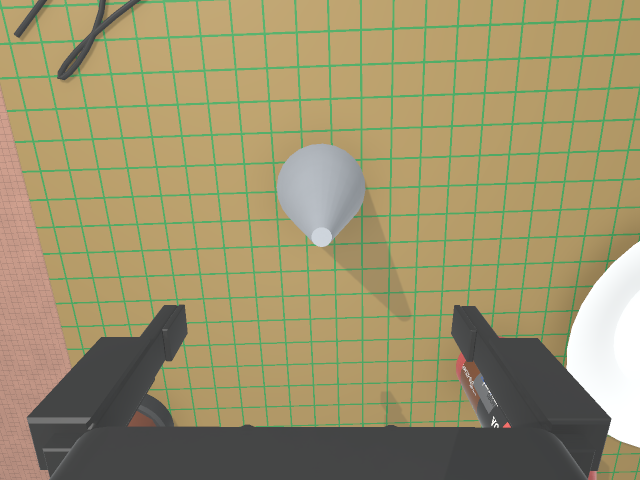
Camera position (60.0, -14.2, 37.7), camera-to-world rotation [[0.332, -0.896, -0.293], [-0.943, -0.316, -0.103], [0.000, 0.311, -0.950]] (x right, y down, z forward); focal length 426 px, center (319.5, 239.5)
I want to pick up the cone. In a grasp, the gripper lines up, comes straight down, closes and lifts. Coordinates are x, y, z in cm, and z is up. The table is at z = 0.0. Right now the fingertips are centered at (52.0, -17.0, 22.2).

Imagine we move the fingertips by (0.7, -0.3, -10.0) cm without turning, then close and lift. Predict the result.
It's held firmly, and lifts cleanly.

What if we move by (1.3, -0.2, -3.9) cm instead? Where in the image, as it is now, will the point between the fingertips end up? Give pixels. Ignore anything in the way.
(332, 259)

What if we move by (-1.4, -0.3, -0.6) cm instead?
(316, 342)

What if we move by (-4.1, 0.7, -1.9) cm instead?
(276, 367)

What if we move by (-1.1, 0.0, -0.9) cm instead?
(310, 330)

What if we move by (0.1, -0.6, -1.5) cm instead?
(332, 305)

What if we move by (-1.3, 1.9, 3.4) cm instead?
(253, 384)

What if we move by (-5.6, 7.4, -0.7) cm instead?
(120, 368)

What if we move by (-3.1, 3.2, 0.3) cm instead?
(221, 363)
